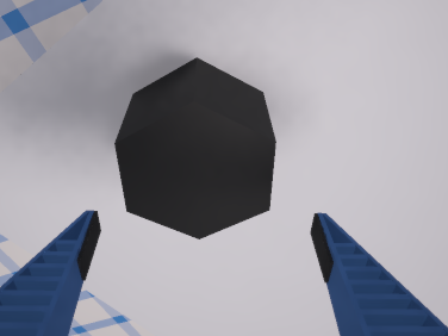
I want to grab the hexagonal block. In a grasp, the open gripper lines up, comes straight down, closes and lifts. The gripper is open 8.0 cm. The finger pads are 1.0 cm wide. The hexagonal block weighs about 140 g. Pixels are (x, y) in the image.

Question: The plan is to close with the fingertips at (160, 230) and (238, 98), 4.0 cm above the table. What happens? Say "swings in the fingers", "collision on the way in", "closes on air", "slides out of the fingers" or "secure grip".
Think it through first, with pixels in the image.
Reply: Way in: clear.
The fingers overlap it by 0.4 cm from their tips.
Width at the pads: 6.4 cm
Once gripped, the pads press on it head-on.
Weight: about 140 g
Center of mass: (198, 149), 0.2 cm horizontally from the middle of where it's gripped
The pads can hold that.
Answer: secure grip
